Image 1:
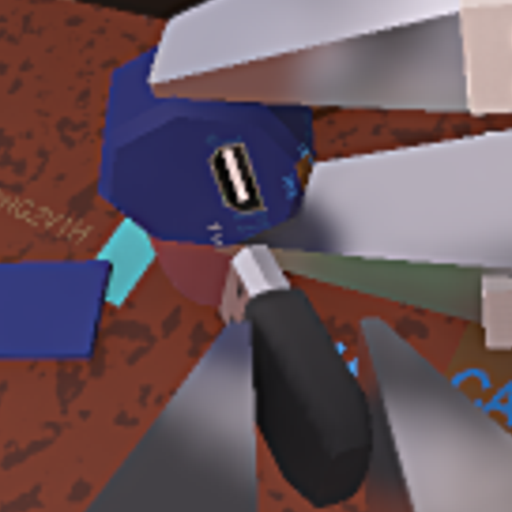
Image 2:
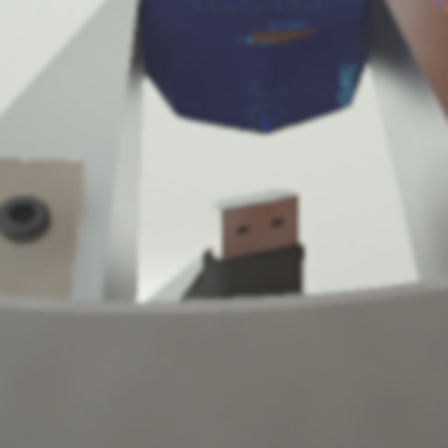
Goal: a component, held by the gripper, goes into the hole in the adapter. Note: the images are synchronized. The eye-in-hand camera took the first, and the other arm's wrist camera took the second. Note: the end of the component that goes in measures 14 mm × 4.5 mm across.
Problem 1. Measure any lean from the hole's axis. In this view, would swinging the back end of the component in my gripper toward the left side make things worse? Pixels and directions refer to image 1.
No
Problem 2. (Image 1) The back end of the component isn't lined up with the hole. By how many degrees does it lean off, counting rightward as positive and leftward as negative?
+20°
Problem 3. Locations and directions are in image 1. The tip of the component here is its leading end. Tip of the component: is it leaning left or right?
Left.
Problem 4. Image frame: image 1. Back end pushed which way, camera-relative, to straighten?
Away from the camera.
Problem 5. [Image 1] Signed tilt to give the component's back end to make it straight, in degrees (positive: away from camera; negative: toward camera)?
+6°
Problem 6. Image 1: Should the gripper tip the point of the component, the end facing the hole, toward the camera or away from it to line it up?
Toward the camera
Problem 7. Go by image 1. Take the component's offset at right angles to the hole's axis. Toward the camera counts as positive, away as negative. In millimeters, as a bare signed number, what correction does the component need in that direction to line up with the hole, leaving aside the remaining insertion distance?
-1
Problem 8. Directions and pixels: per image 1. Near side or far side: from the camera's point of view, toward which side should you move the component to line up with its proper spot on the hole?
Far side
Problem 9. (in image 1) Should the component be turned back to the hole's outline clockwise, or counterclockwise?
counterclockwise
